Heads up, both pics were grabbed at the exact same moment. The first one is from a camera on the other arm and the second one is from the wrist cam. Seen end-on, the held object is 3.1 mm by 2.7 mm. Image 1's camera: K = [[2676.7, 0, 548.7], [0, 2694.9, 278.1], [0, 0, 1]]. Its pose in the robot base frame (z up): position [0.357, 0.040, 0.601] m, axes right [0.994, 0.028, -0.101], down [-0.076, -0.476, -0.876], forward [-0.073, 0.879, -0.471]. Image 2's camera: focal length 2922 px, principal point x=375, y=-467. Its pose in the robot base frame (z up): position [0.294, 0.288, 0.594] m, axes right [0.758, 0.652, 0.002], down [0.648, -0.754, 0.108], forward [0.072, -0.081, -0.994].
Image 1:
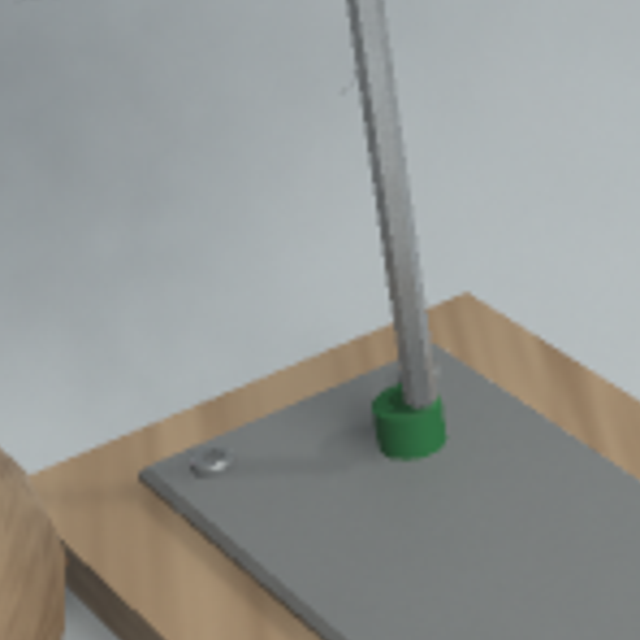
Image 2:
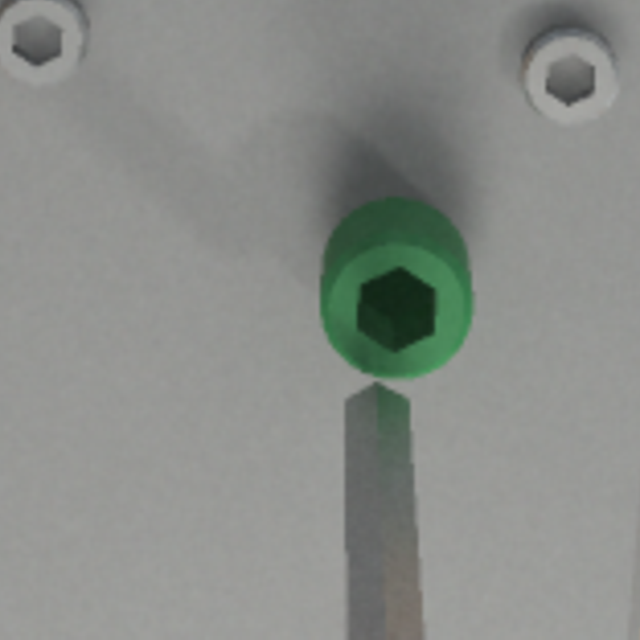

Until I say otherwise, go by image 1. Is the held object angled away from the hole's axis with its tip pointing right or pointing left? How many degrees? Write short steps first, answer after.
Tip at x=421, y=401
30 mm back along its center line: x=379, y=100
If it were straight, that would be at x=379, y=103
The difference has a component of 0.7 px right
At about 11.57 px/mm, that's 0.7 / 11.57 = 0.1 mm
Its tail end leans asin(0.1 / 30) = 0° that way
Answer: 0°
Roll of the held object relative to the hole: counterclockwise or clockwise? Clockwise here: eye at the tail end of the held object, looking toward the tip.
counterclockwise
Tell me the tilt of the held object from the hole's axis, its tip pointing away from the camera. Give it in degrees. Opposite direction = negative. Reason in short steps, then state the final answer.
If it were straight, the held object would be seen about 60° from end-on
It's seen about 61° from end-on
Its tail end leans 61 - 60 = 1° away from the camera, so its tip points towards the camera
Answer: -1
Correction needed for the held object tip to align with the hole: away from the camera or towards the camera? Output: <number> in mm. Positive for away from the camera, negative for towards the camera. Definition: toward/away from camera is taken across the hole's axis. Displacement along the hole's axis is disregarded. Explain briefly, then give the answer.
Image 1: tip at x=421, y=401, hole at x=405, y=398
Image 2: tip at x=376, y=415, hole at x=396, y=309
Let g be the gap along the axis, d the offset away from image 1's camera, and s the offset to the right in image 1
s ≈ 1.4 mm
In image 1 it looks -0.5 mm out along the axis: 0.86 g + 0.5 d = -0.5
In image 2 it looks 4.3 mm out along the axis: 0.36 g - 0.78 d + 0.52 s = 4.3
Solving: g = 1.6 mm, d = -3.8 mm
Answer: 3.8
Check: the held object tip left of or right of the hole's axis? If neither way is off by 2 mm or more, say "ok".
ok
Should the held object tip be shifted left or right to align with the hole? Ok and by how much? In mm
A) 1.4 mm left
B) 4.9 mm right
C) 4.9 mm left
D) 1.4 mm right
A
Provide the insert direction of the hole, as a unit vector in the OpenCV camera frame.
[0.10, 0.88, 0.47]
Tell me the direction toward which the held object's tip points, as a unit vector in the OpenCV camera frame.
[0.10, 0.88, 0.45]
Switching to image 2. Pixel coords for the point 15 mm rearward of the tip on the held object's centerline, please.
x=382, y=576
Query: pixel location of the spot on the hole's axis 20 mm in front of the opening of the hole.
x=402, y=519
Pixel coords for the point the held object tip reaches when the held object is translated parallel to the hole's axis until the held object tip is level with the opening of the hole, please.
x=376, y=400
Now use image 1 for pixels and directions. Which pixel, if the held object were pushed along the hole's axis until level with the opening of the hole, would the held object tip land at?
x=424, y=416
